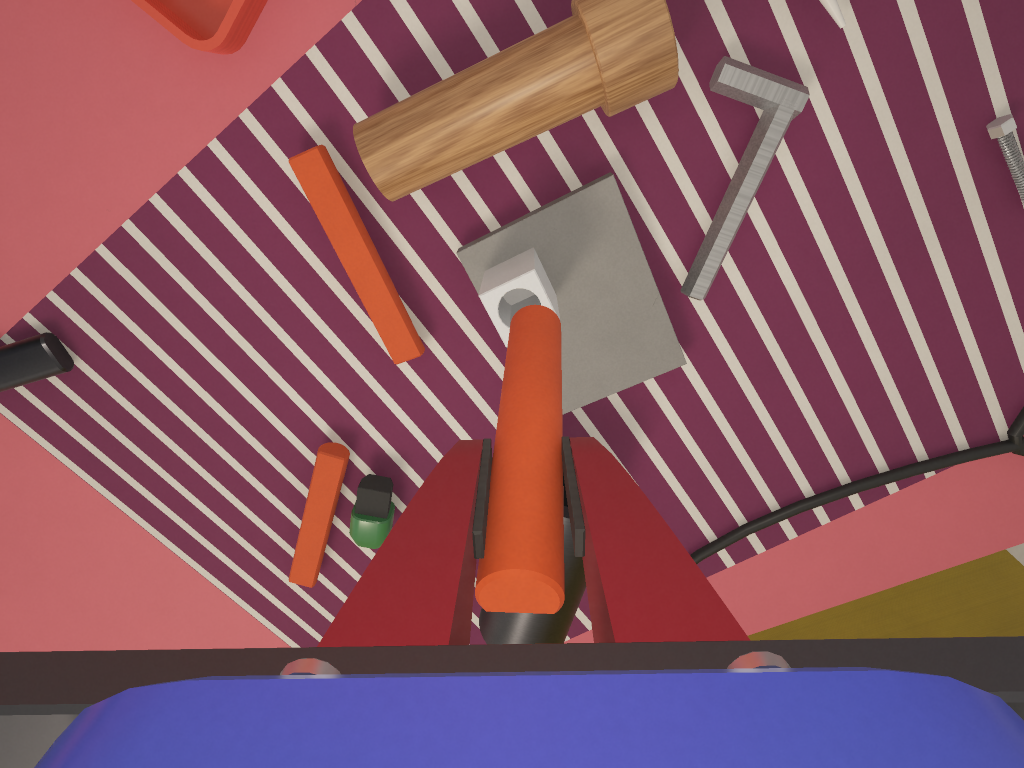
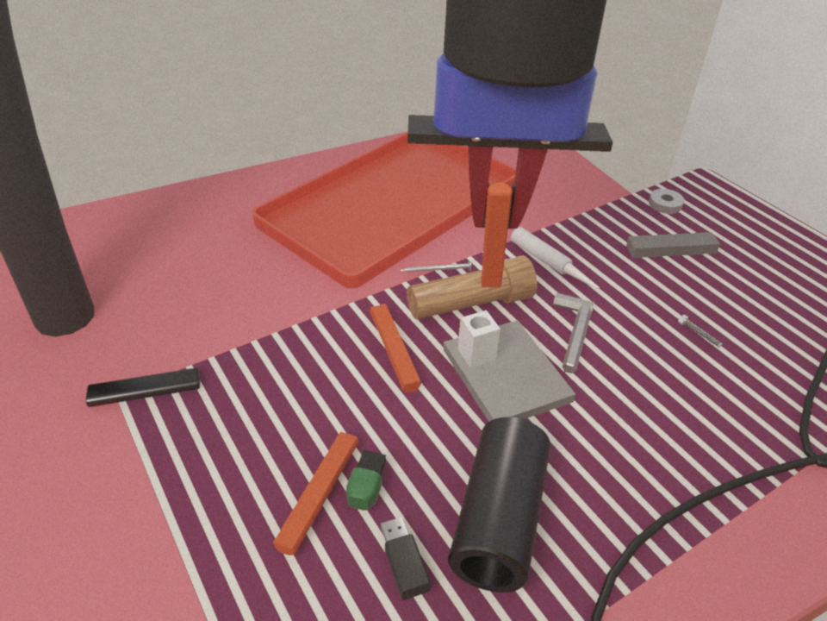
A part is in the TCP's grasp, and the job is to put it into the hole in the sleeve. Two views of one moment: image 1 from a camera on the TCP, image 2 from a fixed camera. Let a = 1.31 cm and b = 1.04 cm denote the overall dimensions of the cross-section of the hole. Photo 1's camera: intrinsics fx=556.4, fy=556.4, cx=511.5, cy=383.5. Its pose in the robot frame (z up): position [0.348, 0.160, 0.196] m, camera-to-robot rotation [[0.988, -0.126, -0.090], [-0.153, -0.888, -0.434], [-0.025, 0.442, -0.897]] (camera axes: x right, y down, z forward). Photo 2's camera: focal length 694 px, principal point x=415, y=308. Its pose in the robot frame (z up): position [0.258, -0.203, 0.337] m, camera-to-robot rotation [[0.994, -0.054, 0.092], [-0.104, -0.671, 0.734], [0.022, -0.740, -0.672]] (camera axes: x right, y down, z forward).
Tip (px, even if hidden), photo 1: x=535, y=326
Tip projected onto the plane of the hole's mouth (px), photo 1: x=534, y=292
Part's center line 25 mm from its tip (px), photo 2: x=493, y=256
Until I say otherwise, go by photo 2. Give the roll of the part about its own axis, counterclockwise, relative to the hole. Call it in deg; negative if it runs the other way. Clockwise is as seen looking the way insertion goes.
-24
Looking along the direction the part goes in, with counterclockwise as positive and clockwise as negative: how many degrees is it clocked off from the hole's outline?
-24°
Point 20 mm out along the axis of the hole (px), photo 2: x=483, y=299
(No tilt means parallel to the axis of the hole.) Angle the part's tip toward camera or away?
toward
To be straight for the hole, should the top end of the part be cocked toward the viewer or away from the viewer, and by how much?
Away from the viewer, 10°
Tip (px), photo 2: x=491, y=283
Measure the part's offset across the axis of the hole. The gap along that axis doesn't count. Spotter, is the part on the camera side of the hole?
No
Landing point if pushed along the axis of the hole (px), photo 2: x=486, y=317
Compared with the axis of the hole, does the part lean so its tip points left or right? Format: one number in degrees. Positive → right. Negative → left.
1
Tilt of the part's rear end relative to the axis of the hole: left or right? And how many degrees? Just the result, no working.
1° left
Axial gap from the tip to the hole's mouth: 28.2 mm
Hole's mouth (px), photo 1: x=519, y=309
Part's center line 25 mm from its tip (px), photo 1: x=532, y=385
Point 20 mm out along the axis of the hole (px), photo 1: x=518, y=333
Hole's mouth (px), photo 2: x=480, y=323
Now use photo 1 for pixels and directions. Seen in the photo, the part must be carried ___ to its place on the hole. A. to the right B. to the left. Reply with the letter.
B
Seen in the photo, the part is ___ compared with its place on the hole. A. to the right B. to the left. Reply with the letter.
A
